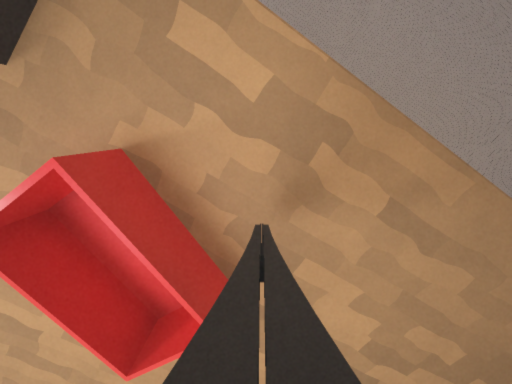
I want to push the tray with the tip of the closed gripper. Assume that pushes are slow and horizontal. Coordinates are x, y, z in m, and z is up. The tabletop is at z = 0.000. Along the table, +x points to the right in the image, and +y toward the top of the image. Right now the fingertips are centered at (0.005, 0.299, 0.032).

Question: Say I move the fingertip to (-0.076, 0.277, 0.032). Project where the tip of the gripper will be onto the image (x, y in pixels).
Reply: (145, 260)

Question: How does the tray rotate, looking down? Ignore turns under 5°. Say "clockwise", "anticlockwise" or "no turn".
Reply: no turn
